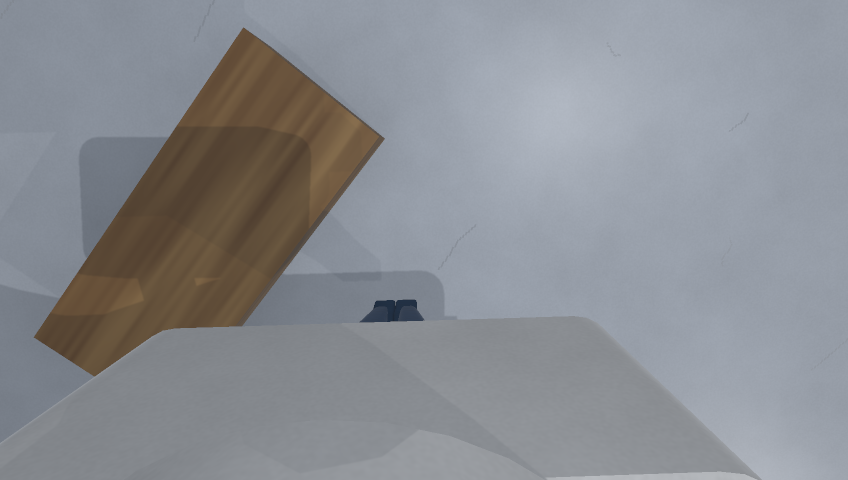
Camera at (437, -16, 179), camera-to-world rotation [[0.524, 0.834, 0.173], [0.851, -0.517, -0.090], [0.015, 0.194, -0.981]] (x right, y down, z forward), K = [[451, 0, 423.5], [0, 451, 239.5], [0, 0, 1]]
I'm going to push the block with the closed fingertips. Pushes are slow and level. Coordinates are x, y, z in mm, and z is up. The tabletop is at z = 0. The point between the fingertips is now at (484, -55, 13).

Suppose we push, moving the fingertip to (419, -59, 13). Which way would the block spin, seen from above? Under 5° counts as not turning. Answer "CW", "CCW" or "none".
CCW
